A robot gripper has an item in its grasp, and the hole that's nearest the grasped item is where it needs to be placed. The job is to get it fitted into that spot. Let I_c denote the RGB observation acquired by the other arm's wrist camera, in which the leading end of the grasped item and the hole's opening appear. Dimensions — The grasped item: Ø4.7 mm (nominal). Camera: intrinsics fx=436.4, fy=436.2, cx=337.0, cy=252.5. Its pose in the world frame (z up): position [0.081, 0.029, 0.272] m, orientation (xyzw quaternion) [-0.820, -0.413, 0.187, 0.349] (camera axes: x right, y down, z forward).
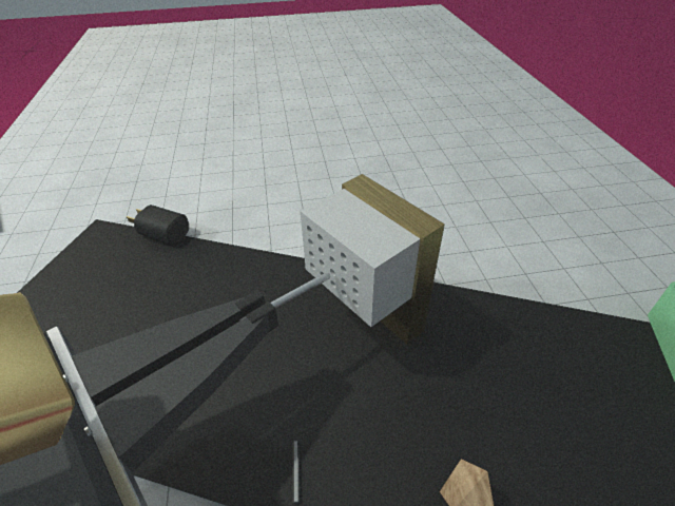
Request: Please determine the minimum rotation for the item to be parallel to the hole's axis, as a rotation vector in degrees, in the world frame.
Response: [2, 0, 2]

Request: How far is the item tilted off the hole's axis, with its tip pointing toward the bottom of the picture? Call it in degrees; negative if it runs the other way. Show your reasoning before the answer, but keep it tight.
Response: Tip at (328,275)
30 mm back along its center line: (289,296)
If it were straight, that would be at (290,298)
The difference has a component of 2.3 px toward the top of the picture
At about 1.65 px/mm, that's 2.3 / 1.65 = 1.4 mm
Its tail end leans asin(1.4 / 30) = 3° that way, so its tip points toward the bottom of the picture
Final answer: 3

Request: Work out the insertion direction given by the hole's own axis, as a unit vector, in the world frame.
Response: [-0.07, 1.00, 0.00]

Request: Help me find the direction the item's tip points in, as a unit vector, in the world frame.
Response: [-0.03, 1.00, -0.03]

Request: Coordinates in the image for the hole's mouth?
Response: (332,272)

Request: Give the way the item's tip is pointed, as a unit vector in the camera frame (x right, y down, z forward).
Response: [0.79, -0.41, 0.46]

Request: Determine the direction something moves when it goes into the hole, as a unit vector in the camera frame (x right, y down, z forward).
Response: [0.76, -0.45, 0.46]

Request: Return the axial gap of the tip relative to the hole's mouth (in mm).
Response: 3.3 mm

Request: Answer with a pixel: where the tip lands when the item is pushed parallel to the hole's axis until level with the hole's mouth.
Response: (333,272)
